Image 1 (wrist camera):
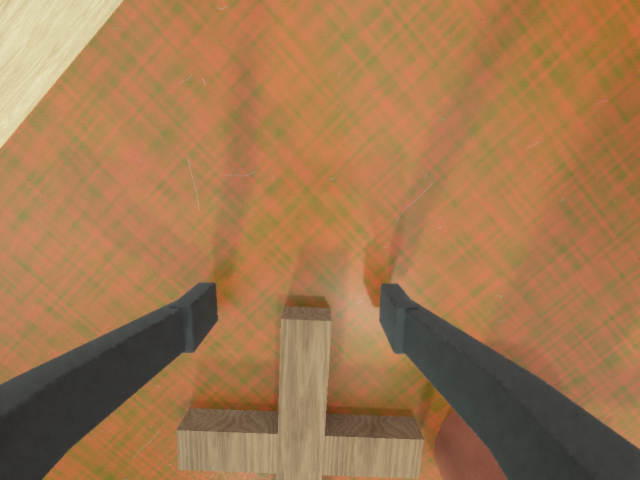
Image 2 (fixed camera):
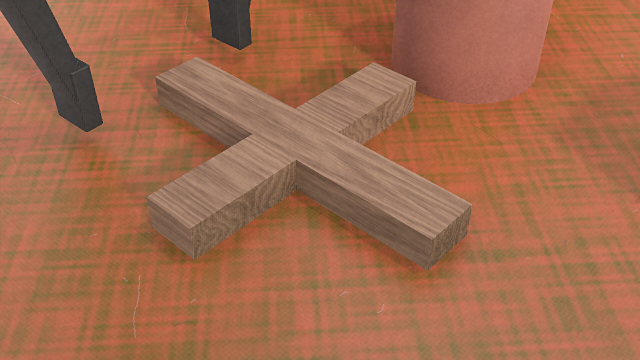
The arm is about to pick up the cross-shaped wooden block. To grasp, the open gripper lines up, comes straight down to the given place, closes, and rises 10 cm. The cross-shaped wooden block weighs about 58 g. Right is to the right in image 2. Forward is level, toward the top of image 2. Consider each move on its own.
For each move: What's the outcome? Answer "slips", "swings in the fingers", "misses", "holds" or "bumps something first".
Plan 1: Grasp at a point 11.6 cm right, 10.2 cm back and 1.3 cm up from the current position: misses
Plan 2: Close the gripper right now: holds
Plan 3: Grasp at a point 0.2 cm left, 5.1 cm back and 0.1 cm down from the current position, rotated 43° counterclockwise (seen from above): bumps something first
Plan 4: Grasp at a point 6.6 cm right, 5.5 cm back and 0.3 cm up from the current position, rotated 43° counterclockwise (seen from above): holds
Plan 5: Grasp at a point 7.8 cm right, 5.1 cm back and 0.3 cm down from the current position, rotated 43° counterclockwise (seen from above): bumps something first
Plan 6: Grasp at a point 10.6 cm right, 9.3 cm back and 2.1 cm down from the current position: bumps something first
